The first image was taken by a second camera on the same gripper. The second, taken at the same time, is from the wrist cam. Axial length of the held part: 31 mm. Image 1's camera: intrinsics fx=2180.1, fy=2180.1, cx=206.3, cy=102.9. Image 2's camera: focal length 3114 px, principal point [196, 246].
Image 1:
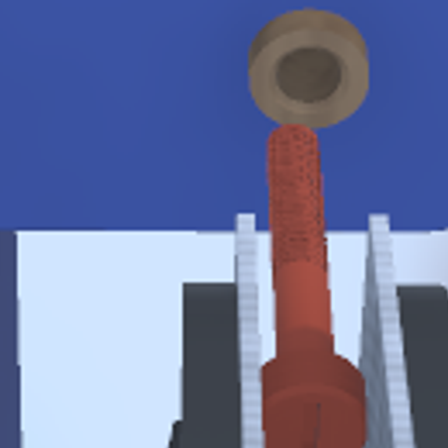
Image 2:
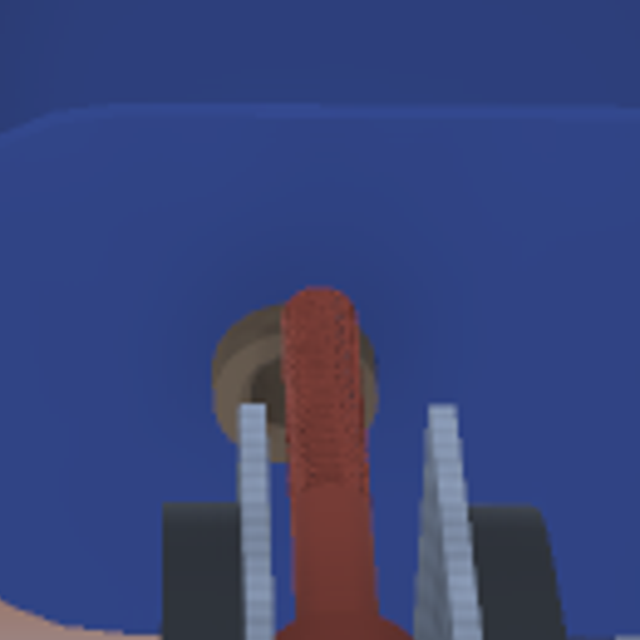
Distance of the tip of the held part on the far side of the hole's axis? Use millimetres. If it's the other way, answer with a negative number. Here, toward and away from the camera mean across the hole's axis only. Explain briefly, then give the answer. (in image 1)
Image 1: tip at [292, 143], hole at [309, 80]
Image 2: tip at [318, 315], hole at [295, 399]
Let g be the gap along the axis, d the offset away from image 1's camera, and s the offset to the right in image 1
s ≈ -1.6 mm
In image 1 it looks 4.6 mm out along the axis: 0.56 g + 0.83 d + 0.01 s = 4.6
In image 2 it looks -4.3 mm out along the axis: 0.61 g - 0.79 d + 0.02 s = -4.3
Solving: g = 0.1 mm, d = 5.5 mm
=> 5.5
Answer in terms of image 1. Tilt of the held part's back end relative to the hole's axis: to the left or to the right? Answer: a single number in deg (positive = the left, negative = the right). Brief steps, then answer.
Tip at [292, 143]
30 mm back along its center line: [309, 419]
If it were straight, that would be at [309, 419]
The difference has a component of 0.0 px to the right
At about 15.8 px/mm, that's 0.0 / 15.8 = 0.0 mm
Its back end leans asin(0.0 / 30) = 0° that way
=> 0
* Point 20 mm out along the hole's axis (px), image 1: [322, 250]
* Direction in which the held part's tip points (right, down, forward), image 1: [0.00, -0.57, 0.82]
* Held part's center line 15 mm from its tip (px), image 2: [329, 497]
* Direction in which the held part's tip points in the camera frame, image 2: [0.00, -0.57, 0.82]
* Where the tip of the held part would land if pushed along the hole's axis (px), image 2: [318, 314]
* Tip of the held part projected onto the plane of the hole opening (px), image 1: [292, 142]
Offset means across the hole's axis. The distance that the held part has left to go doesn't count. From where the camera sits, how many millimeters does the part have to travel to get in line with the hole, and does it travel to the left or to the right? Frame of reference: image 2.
1.5 mm, to the left
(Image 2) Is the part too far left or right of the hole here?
right
